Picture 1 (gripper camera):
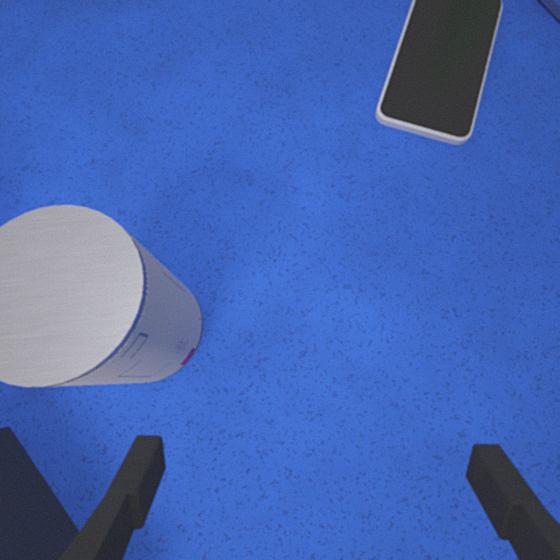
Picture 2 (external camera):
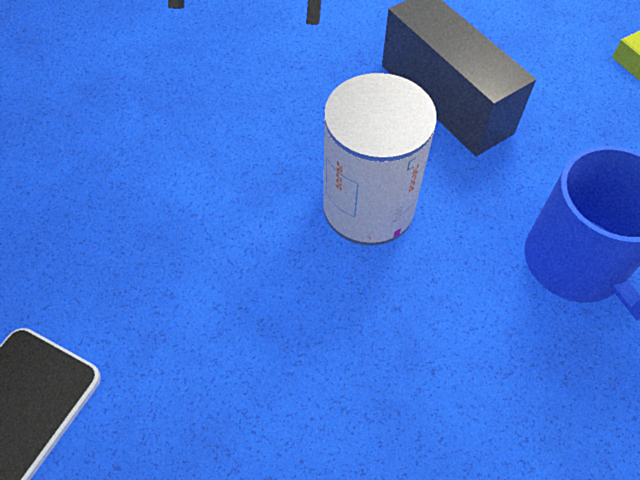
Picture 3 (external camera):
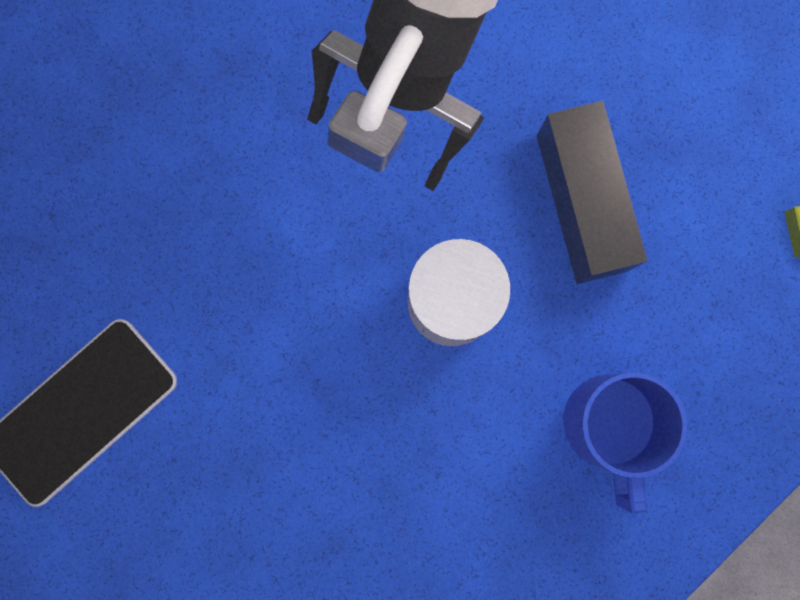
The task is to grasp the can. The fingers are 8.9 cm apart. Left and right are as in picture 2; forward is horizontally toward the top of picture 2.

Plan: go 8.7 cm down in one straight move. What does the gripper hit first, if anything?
Nothing
